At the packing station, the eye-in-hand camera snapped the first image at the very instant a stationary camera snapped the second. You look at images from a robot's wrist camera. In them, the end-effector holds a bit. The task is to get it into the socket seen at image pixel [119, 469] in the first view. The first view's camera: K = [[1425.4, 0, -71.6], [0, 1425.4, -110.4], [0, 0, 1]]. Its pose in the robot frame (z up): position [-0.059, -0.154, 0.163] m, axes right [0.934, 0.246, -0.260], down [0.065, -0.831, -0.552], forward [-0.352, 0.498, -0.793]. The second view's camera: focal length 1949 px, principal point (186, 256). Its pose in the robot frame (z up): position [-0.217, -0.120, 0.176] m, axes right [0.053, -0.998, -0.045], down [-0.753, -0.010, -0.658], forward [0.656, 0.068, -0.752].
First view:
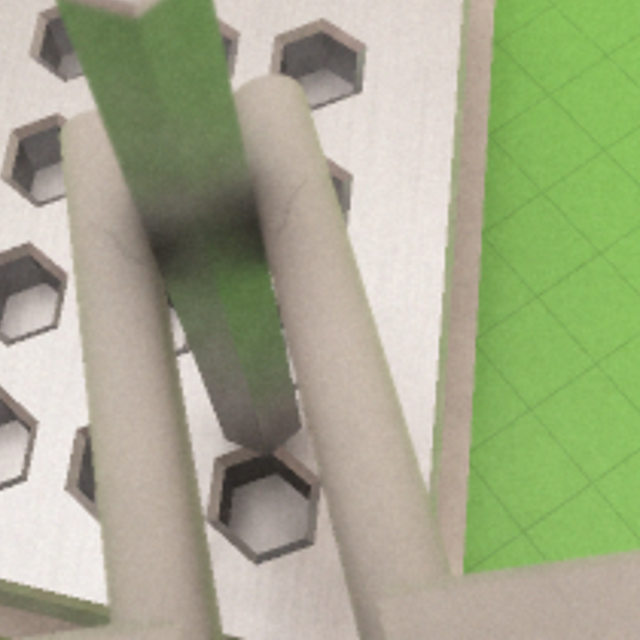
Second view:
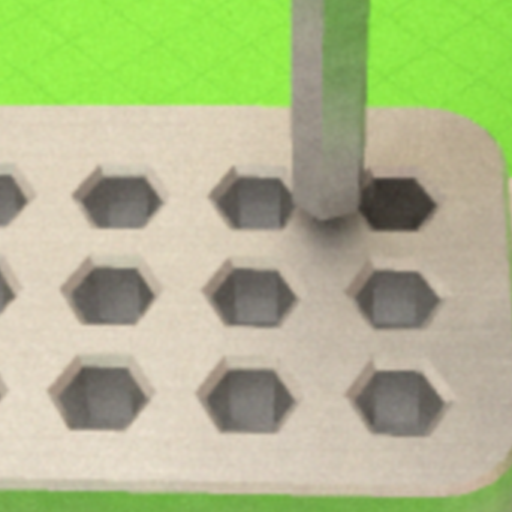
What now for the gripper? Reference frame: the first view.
Roll the bit 20° clockwise, as seen from its rear end. Move the bit 13.6 mm left and 3.9 mm toward the bottom of the picture. Then slide it straight in.
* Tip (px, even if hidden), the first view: (258, 412)
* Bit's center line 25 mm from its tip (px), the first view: (234, 329)
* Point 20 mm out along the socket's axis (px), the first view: (82, 414)
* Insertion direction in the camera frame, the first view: [0.26, 0.55, 0.79]
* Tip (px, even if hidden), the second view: (327, 196)
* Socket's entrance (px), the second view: (397, 292)
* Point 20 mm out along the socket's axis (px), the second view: (405, 158)
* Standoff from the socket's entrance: 1.5 mm
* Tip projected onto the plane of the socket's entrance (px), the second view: (327, 205)
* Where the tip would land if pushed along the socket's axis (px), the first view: (260, 416)

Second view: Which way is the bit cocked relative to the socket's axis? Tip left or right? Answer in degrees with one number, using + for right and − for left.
0
